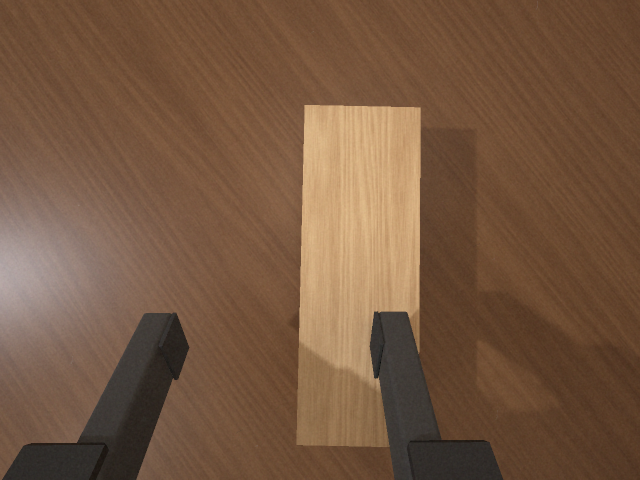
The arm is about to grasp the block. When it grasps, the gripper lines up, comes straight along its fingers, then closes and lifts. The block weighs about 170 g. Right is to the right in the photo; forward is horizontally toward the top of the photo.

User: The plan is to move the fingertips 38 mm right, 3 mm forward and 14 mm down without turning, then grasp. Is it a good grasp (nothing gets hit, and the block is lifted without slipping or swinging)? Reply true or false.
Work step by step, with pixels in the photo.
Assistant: Open fingertips: (281, 316) and (452, 315)
Their height above the table: 38 mm
Way in: clear.
The fingers overlap it by 7 mm from their tips.
Width at the pads: 53 mm
Once gripped, the pads press on it head-on.
Weight: about 170 g
Center of mass: (355, 270)
The pads can hold that.
Answer: true
